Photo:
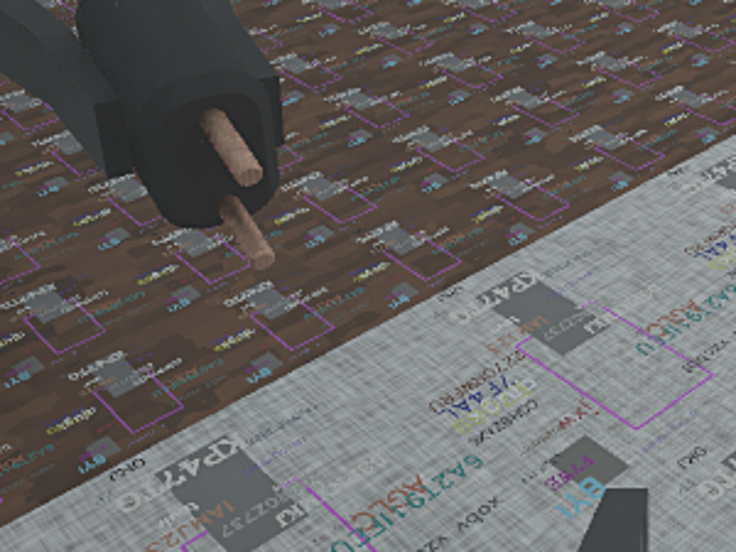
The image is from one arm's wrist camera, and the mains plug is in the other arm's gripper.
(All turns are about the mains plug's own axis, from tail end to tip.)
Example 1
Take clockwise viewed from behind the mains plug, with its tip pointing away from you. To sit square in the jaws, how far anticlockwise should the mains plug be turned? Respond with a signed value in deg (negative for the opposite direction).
4

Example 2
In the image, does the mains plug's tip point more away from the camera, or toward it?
toward
